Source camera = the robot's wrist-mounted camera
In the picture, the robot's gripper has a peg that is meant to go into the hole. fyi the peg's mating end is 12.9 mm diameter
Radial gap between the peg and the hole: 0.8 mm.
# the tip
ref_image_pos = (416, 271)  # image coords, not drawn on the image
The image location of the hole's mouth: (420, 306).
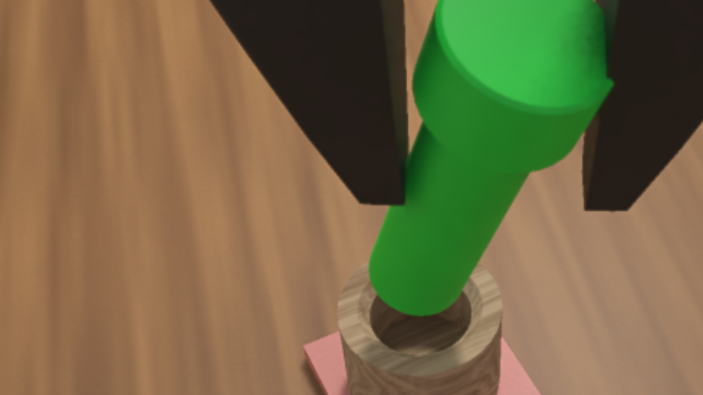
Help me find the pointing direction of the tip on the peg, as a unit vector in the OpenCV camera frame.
[-0.33, 0.48, 0.81]
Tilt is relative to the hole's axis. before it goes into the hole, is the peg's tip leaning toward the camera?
no
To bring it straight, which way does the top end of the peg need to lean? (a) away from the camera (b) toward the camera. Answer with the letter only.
a
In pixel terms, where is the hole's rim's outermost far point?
(418, 267)
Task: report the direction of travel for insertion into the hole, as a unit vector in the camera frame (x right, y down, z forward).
[-0.07, 0.66, 0.75]
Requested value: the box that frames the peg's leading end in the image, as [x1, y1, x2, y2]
[368, 229, 464, 315]
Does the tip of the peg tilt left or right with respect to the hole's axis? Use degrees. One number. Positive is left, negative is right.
14
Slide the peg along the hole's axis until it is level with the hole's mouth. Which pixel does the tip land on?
(419, 315)
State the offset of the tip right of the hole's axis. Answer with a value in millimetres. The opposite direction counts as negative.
-0.2
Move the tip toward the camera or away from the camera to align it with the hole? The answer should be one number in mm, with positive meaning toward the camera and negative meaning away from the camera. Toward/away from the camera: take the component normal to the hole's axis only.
-1.6
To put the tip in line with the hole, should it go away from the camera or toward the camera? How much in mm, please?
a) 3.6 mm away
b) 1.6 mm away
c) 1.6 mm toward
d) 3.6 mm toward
b
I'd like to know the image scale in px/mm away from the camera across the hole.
5.7
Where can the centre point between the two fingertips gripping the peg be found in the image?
(495, 188)
